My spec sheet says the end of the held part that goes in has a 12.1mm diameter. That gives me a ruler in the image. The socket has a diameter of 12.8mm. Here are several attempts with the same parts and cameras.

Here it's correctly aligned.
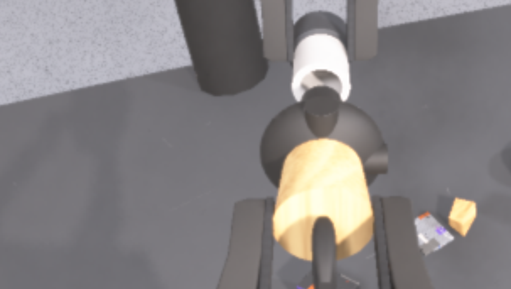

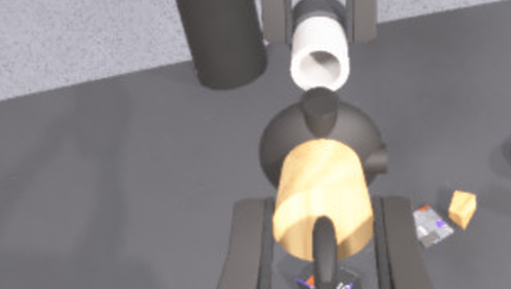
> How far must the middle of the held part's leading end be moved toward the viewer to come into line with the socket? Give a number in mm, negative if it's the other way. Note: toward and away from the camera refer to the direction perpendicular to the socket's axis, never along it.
+5
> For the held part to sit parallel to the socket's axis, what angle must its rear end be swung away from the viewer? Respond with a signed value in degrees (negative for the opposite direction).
0
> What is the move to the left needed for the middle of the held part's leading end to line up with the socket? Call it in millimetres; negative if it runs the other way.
0
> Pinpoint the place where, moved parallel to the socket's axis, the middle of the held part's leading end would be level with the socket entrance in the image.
(319, 84)
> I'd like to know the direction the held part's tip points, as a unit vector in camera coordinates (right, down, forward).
[-0.02, -0.54, 0.84]

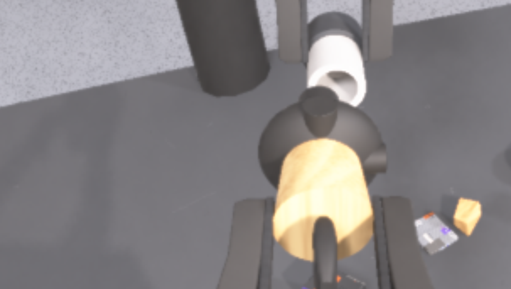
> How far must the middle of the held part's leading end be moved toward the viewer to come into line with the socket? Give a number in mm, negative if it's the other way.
0
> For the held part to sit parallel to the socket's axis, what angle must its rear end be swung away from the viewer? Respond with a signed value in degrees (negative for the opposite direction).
0
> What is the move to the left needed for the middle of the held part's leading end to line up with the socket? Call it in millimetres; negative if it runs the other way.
-5
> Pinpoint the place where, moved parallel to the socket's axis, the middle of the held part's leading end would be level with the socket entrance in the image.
(318, 88)
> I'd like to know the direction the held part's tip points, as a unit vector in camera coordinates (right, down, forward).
[-0.03, -0.54, 0.84]

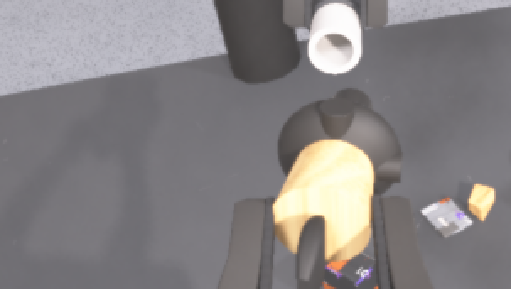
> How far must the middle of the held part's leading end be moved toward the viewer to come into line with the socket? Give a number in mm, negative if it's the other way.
+1
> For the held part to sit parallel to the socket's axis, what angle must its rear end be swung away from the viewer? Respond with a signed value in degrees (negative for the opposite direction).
0
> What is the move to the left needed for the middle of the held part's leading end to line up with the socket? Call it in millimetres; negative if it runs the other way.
+6
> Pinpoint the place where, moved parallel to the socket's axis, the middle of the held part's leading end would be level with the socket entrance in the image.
(353, 53)
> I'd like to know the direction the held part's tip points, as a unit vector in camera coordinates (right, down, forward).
[0.17, -0.52, 0.84]

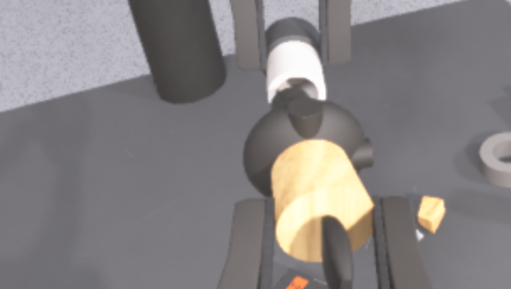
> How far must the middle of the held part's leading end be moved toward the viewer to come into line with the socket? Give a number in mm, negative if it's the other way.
-1
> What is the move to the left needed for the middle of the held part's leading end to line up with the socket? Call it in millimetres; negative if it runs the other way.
-2
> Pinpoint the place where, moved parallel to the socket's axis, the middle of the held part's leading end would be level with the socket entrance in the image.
(289, 93)
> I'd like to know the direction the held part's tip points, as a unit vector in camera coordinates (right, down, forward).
[-0.20, -0.53, 0.82]

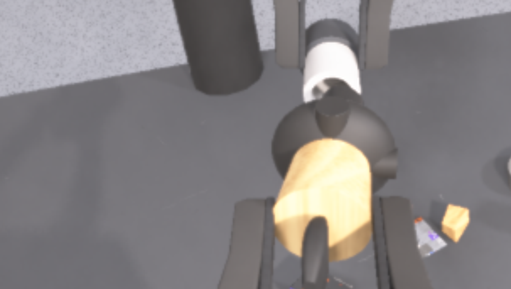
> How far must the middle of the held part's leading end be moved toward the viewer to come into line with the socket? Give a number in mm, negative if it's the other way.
-3
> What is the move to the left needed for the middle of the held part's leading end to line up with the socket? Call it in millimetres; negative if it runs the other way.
+3
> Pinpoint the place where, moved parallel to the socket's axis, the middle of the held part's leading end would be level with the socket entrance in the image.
(341, 85)
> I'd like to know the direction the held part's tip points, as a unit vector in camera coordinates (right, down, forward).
[0.11, -0.54, 0.83]

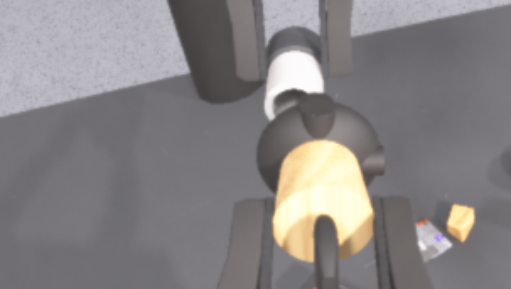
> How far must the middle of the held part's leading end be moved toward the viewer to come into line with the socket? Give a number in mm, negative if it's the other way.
0
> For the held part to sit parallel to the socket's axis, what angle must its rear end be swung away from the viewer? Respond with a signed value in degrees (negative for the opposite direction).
+3
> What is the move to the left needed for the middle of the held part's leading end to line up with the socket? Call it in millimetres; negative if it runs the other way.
+6
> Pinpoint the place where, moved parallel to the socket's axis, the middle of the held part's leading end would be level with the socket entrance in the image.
(315, 106)
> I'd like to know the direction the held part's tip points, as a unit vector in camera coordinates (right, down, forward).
[-0.05, -0.50, 0.87]

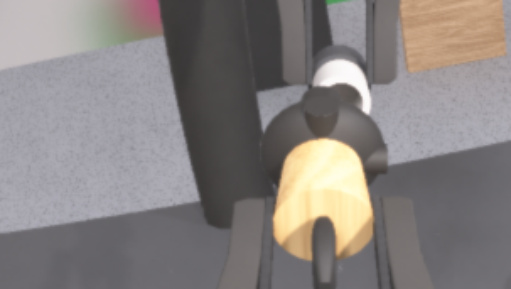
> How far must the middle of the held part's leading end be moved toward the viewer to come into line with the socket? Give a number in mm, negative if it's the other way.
-1
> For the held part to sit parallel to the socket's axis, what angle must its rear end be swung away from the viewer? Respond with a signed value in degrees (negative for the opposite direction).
-15
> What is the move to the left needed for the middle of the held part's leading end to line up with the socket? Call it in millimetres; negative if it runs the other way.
-6
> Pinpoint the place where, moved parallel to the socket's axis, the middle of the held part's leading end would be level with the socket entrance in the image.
(321, 100)
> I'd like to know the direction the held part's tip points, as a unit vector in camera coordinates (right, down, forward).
[-0.01, -0.54, 0.84]
